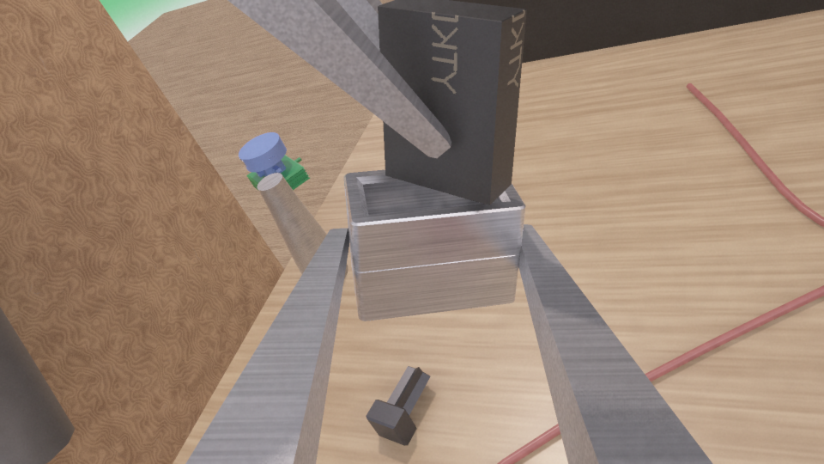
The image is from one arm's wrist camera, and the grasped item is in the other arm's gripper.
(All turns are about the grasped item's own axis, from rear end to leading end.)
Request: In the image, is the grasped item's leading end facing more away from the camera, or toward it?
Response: Away

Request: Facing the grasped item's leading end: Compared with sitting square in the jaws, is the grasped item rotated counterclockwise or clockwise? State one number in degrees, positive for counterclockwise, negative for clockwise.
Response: 26

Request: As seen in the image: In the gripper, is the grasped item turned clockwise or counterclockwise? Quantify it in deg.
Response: Clockwise, 26°

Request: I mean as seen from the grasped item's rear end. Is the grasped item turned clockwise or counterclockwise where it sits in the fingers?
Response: Clockwise

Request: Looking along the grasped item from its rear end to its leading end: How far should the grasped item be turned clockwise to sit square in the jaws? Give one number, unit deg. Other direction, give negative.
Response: -26
